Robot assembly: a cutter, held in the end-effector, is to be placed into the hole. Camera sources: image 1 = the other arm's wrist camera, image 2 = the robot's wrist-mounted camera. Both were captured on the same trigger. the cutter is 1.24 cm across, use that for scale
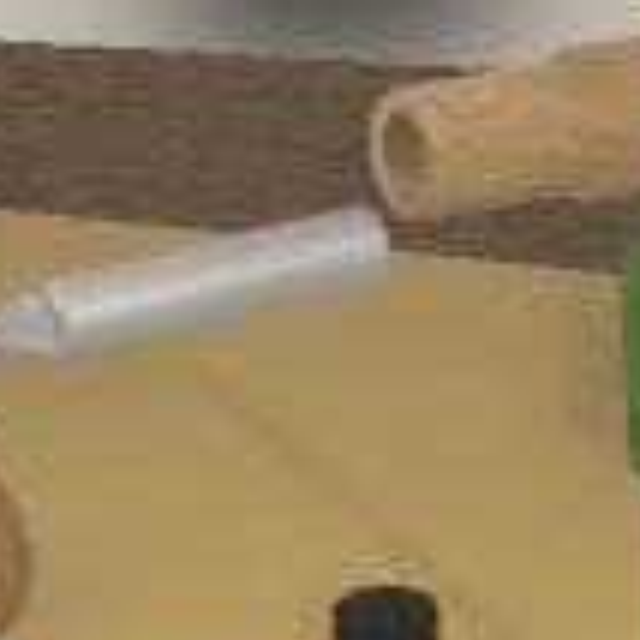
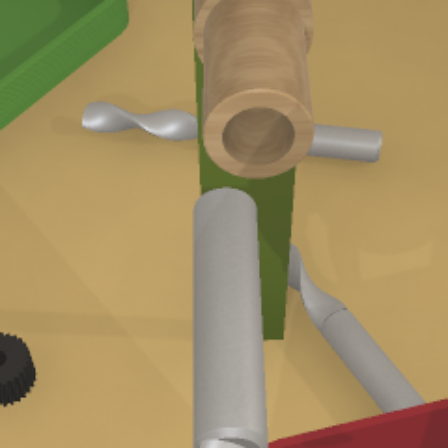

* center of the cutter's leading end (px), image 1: (374, 242)
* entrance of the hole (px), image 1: (403, 155)
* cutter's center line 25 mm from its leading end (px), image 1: (231, 278)
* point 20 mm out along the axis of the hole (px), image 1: (287, 176)
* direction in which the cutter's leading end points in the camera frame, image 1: [0.89, -0.21, 0.39]
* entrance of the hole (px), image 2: (258, 137)
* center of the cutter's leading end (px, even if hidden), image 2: (224, 206)
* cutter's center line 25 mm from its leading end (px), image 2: (227, 306)
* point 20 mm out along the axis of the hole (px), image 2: (262, 214)
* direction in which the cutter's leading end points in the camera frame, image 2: [0.00, -0.85, 0.53]
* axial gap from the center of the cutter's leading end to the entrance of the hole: 1.9 mm
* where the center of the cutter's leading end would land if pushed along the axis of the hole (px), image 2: (224, 199)
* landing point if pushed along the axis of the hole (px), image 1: (384, 240)
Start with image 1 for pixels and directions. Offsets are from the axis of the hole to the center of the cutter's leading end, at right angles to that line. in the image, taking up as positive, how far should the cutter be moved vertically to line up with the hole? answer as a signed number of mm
+12.4 mm
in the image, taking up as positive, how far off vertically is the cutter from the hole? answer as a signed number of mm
-12.4 mm
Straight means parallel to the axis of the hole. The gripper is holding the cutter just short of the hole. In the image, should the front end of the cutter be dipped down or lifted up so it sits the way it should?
down
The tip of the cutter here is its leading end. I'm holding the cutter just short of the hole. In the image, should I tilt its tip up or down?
Down
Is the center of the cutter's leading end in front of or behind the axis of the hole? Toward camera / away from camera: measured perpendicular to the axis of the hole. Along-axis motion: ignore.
behind
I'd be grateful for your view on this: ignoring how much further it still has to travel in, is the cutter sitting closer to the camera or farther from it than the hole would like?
farther
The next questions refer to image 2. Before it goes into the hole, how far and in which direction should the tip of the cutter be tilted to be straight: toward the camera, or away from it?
2.4° away from the camera
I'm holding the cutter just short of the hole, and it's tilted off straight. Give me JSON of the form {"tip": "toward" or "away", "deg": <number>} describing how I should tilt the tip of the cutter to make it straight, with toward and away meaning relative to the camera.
{"tip": "away", "deg": 2.4}
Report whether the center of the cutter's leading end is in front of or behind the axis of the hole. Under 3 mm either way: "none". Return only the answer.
behind
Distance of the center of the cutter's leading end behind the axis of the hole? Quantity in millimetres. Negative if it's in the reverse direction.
15.0
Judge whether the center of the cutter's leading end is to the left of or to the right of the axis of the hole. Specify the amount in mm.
6.8 mm left
